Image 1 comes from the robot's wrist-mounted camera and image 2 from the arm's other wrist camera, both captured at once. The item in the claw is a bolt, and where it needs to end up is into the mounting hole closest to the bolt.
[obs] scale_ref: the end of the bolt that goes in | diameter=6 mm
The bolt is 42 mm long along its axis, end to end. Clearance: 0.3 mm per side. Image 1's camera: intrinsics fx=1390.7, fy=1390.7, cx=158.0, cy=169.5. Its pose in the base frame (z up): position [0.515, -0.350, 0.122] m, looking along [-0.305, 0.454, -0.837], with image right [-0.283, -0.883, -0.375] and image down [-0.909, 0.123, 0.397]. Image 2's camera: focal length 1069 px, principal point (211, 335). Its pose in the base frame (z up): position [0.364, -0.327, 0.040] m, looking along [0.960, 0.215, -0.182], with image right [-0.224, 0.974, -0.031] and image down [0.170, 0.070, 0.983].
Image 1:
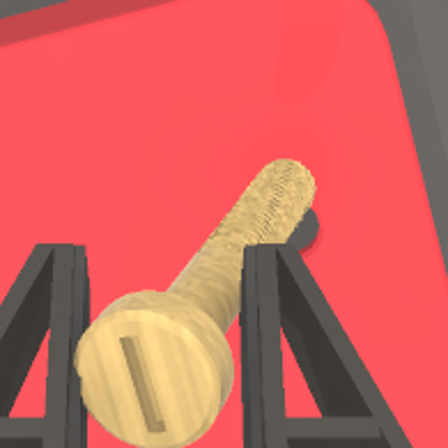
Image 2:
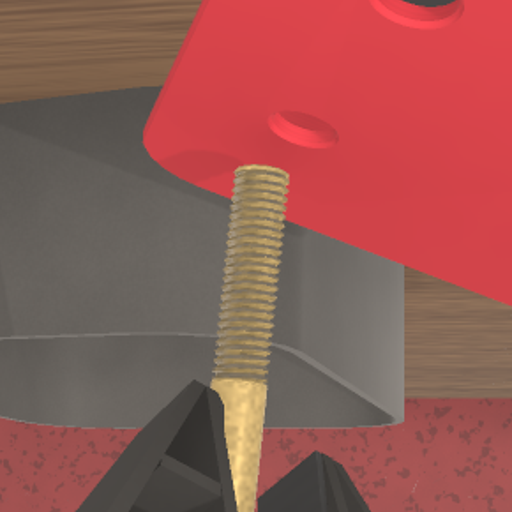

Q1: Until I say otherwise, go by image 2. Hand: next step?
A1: Tilt the bolt's tail end 11.0° left and 5.5° toward the camera, pivoting on its tip. Shift the bolt 2.7 mm right and 5.5 mm toward the camera. Then slide it straight in.
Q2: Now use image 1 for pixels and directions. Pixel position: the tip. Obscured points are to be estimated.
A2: (287, 185)
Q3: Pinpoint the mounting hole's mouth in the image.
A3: (286, 229)
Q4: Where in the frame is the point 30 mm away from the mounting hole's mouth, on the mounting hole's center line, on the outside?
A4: (273, 370)
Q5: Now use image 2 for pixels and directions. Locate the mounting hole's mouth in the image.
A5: (303, 130)
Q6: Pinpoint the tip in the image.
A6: (262, 172)
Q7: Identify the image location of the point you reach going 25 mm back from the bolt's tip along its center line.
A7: (236, 407)
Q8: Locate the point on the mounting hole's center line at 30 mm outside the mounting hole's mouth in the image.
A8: (216, 408)
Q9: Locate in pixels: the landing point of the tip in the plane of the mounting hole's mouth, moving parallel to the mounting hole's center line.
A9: (271, 143)
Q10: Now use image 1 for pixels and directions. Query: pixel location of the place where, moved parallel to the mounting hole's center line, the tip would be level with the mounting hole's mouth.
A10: (288, 173)
